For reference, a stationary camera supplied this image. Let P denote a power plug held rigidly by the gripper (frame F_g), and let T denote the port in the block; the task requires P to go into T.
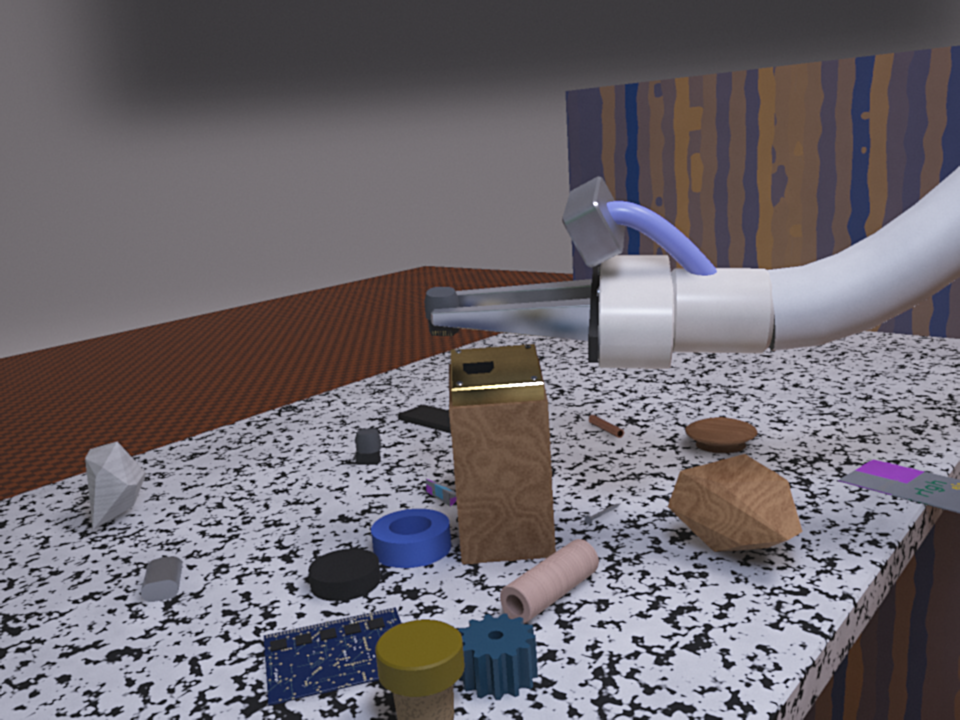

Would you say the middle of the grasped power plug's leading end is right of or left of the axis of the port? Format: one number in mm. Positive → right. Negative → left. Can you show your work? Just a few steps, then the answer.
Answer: Leading end at (444, 331), port at (478, 367)
Gap along the axis ≈ 15.5 mm
Pushed straight in, it lands at (446, 351)
Its miss has a component of 31.0 px left
Scale that way ≈ 1.49 px/mm
Offset = 31.0 / 1.49 = 20.8 mm
Answer: -20.8
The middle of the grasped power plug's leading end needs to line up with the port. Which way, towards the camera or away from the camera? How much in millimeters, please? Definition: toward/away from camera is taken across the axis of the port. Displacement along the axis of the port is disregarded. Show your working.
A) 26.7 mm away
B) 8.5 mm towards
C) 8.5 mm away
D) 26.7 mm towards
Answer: Leading end at (444, 331), port at (478, 367)
Gap along the axis ≈ 15.5 mm
Pushed straight in, it lands at (446, 351)
Its miss has a component of 19.2 px away from the camera
Scale that way ≈ 0.72 px/mm
Offset = 19.2 / 0.72 = 26.7 mm
Answer: D
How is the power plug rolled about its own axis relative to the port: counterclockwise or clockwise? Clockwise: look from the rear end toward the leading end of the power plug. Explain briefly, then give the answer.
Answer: Across its leading end, its midline runs from (429, 330) to (458, 331)
Matched to the port, that would run from (429, 332) to (459, 330)
So it's rolled about 11° clockwise
Answer: Clockwise
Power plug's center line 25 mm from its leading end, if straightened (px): (441, 297)
